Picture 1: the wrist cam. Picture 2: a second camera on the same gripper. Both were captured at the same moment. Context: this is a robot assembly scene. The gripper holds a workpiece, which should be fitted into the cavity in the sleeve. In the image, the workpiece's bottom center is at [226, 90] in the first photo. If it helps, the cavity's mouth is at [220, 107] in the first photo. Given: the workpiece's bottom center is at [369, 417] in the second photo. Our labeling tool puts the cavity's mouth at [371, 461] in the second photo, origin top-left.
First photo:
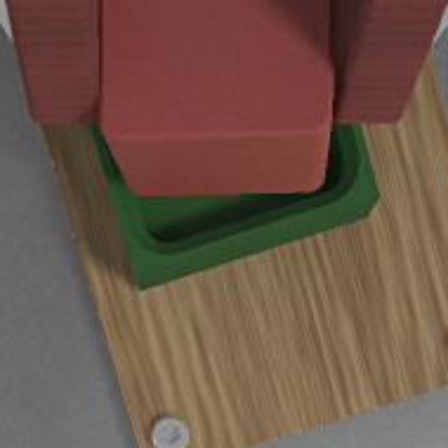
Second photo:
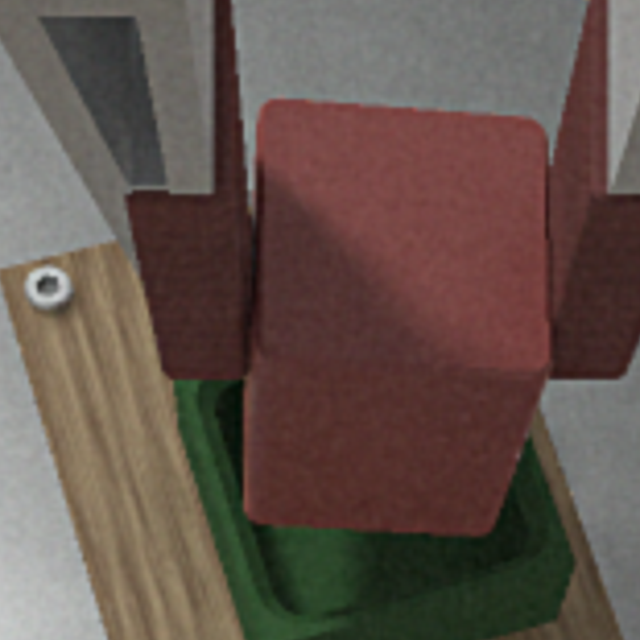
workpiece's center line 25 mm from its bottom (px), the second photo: [401, 254]
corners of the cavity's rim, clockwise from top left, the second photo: [205, 378], [457, 313], [540, 544], [282, 615]
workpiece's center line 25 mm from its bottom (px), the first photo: [216, 19]
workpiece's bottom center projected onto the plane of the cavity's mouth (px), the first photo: [224, 107]
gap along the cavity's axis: 7.9 mm
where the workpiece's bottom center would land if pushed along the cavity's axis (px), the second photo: [365, 460]
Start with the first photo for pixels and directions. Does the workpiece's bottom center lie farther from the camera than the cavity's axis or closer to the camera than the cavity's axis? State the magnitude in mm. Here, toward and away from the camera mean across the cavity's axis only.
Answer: 0.0 mm
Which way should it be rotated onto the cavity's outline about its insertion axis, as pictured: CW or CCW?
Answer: CCW
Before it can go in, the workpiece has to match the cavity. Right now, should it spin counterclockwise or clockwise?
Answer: counterclockwise
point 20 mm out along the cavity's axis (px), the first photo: [223, 58]
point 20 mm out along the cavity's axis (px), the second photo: [382, 344]
